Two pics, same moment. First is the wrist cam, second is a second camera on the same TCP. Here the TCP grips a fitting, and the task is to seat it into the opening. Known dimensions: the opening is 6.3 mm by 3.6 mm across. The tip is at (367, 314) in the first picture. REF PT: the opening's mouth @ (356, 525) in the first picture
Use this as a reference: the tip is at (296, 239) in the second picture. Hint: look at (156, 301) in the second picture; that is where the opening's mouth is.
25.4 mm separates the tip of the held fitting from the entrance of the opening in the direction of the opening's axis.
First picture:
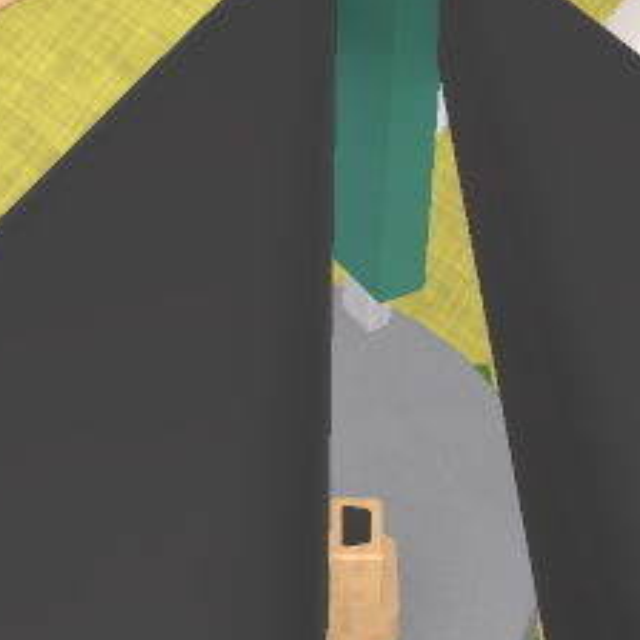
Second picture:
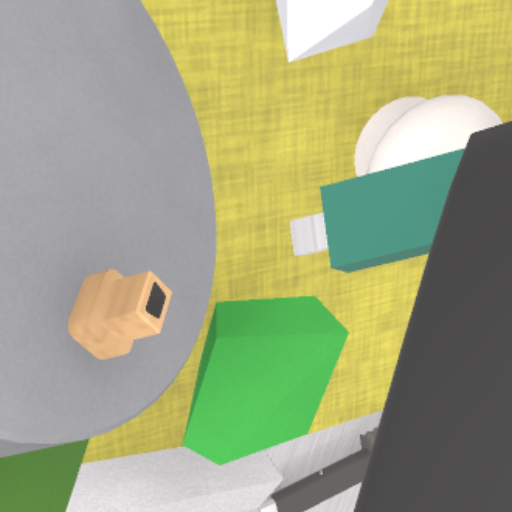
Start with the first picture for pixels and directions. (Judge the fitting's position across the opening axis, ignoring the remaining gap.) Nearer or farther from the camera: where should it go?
nearer
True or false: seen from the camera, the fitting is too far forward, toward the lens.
False
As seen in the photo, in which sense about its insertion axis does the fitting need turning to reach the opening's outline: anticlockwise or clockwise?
clockwise
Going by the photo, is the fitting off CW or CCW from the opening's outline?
It's off 31° CCW.
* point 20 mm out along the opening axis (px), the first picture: (359, 389)
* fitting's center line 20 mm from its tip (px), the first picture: (375, 165)
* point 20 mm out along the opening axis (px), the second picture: (258, 274)
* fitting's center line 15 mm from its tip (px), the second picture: (379, 218)
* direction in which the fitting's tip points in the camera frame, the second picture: [-0.93, 0.22, 0.29]
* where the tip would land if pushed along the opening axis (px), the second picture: (168, 274)
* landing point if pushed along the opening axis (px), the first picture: (362, 484)
